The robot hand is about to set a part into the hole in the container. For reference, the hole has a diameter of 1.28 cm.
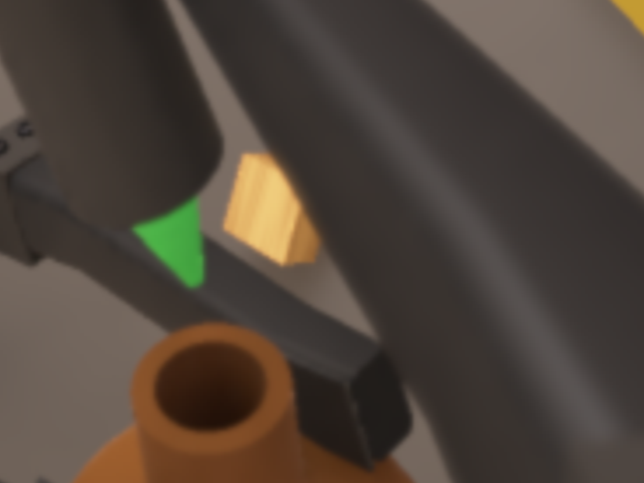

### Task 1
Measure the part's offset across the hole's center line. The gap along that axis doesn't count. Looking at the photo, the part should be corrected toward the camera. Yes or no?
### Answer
Yes

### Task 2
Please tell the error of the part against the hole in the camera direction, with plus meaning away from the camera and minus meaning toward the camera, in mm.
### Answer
+8.3 mm

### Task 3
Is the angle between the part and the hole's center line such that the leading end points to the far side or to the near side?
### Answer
near side

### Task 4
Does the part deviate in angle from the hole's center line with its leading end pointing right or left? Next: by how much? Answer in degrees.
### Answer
12.8° right

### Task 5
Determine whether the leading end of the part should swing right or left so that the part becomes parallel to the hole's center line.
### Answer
left
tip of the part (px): [194, 279]
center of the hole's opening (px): [210, 384]
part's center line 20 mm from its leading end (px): [132, 140]
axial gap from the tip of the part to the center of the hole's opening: 7.4 mm
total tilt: 13.0°
